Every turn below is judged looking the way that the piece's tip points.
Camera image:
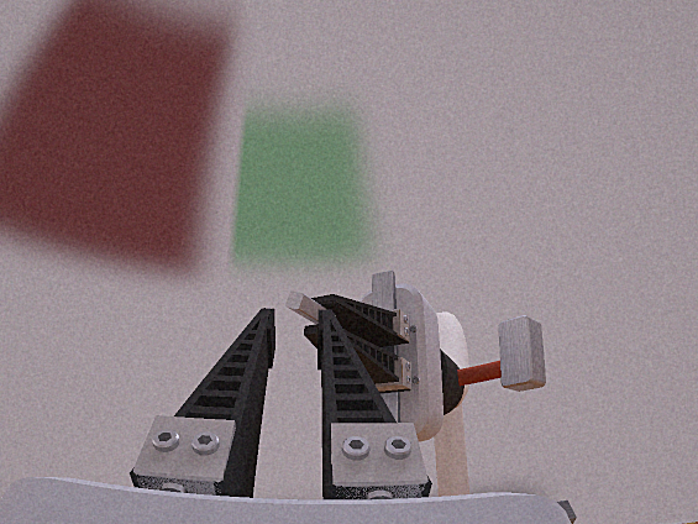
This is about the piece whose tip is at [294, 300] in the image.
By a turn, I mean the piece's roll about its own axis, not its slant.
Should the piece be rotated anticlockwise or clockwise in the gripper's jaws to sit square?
clockwise
